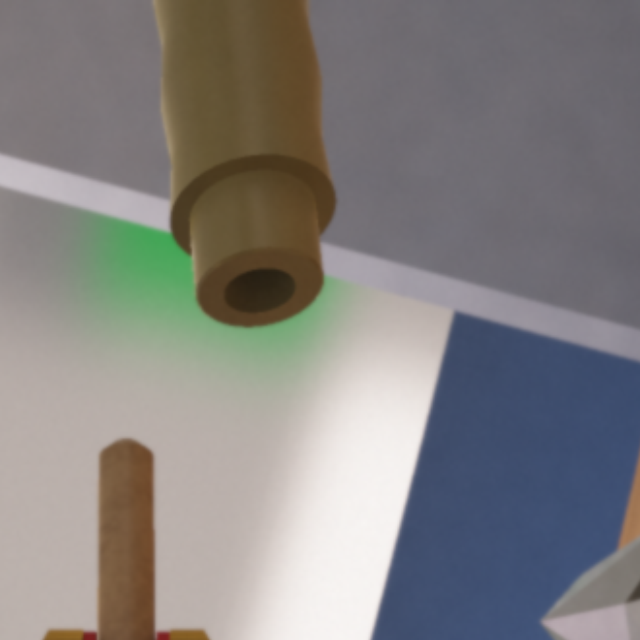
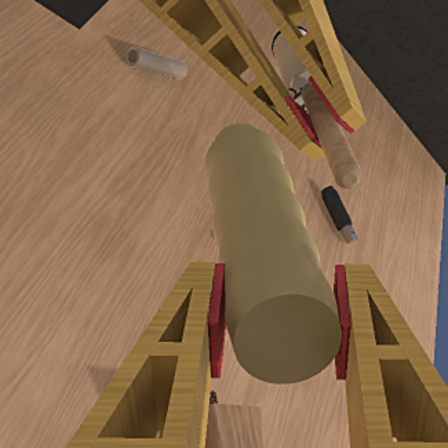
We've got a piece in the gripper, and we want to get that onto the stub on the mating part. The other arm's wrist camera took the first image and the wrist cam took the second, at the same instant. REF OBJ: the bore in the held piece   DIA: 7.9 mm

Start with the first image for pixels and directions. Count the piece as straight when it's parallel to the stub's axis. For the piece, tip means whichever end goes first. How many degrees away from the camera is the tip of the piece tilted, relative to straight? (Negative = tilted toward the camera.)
4°
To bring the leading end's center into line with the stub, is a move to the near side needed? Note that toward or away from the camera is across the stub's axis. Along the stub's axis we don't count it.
No
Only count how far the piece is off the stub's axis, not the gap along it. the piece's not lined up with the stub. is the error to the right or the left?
to the right
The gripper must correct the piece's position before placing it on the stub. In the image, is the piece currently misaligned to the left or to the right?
To the right
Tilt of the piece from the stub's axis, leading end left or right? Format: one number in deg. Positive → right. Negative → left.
3
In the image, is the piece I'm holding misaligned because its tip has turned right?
Yes
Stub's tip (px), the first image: [126, 446]
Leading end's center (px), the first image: [259, 291]
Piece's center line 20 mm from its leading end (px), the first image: [244, 137]
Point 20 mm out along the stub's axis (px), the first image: [126, 319]
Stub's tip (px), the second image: [350, 179]
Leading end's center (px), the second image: [240, 150]
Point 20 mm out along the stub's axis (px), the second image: [367, 219]
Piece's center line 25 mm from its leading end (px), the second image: [251, 192]
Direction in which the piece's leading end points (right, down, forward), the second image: [-0.13, -0.54, 0.83]
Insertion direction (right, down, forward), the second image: [-0.14, -0.61, 0.78]
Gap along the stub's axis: 3 mm
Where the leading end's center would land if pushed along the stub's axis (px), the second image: [239, 145]
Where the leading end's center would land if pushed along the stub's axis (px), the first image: [260, 312]
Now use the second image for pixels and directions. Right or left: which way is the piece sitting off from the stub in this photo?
left
